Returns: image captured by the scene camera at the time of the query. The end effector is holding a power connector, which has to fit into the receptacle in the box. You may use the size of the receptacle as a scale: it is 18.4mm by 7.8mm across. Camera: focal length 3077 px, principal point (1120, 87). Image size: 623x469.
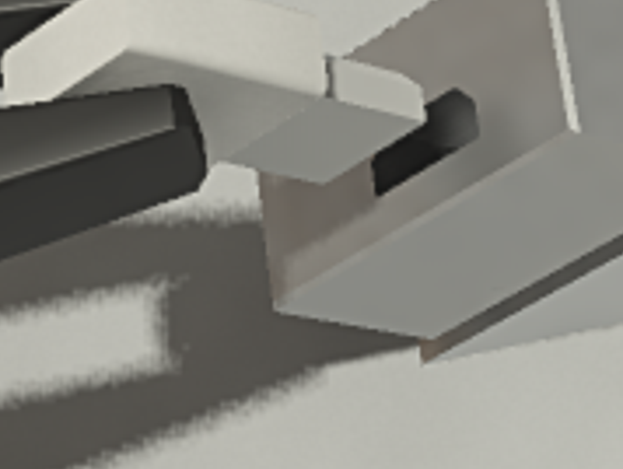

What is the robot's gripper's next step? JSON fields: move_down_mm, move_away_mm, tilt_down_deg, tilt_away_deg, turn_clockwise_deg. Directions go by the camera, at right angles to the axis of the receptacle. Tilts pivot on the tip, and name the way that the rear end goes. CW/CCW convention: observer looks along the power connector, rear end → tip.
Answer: {"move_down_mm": 0.1, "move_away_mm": -0.2, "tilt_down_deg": 0, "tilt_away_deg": 0, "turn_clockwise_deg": 0}
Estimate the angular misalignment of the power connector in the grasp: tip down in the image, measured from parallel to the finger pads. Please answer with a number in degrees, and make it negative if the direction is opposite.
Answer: 0
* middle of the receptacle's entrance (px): (423, 138)
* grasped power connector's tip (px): (371, 125)
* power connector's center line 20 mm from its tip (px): (230, 90)
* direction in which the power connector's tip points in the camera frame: [0.59, 0.20, 0.78]
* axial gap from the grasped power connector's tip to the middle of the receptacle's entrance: 7.6 mm
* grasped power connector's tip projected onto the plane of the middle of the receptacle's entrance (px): (422, 137)
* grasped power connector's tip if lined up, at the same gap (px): (372, 126)
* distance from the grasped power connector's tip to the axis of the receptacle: 0.2 mm
